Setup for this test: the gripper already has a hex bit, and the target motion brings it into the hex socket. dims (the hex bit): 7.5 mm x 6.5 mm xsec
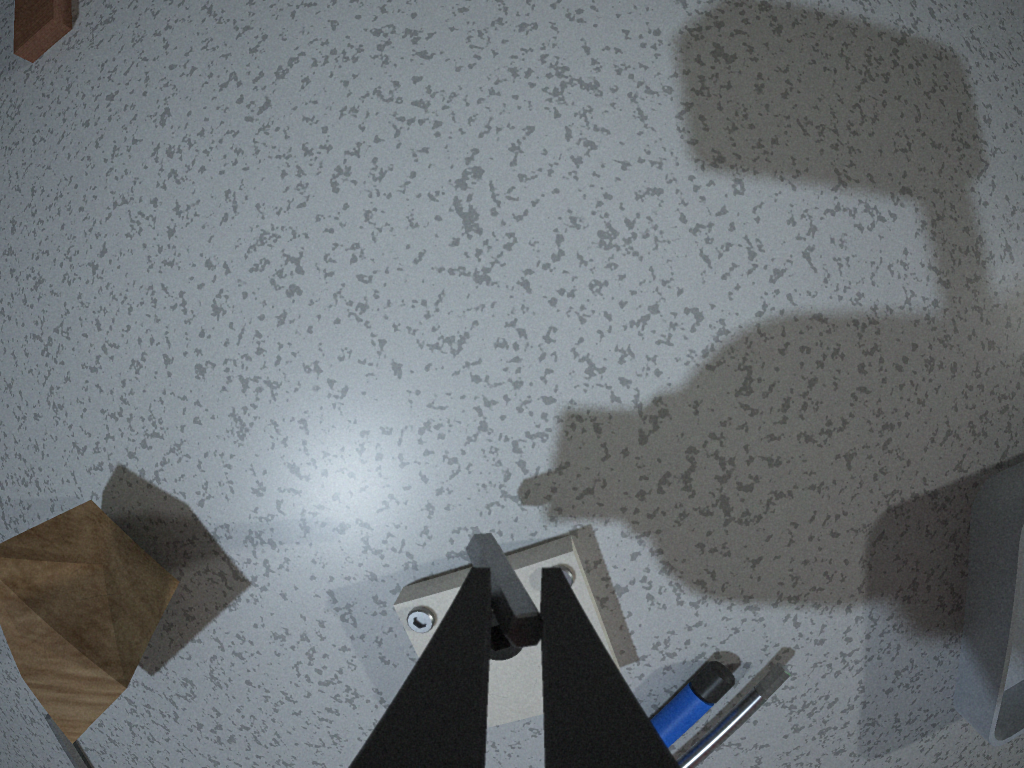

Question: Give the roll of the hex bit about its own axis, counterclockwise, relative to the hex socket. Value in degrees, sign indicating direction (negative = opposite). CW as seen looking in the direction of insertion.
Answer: -20
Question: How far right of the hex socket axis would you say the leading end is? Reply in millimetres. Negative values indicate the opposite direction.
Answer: -7.5
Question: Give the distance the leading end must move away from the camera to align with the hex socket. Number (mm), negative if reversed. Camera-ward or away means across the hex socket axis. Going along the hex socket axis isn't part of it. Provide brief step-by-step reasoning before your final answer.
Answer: Leading end at [482, 546], hex socket at [497, 637]
Gap along the axis ≈ 8.5 mm
Pushed straight in, it lands at [486, 533]
Its miss has a component of 100.5 px toward the camera
Scale that way ≈ 3.71 px/mm
Offset = 100.5 / 3.71 = 27.1 mm
Final answer: 27.1
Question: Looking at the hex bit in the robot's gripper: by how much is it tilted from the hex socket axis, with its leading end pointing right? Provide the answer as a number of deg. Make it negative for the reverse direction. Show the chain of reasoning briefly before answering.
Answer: Leading end at [482, 546]
30 mm back along its center line: [516, 613]
If it were straight, that would be at [464, 609]
The difference has a component of 51.9 px right
At about 5.96 px/mm, that's 51.9 / 5.96 = 8.7 mm
Its tail end leans asin(8.7 / 30) = 17° that way, so its leading end points left
Final answer: -17
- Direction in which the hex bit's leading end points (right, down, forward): [-0.24, -0.12, 0.96]
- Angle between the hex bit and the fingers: 21 degrees
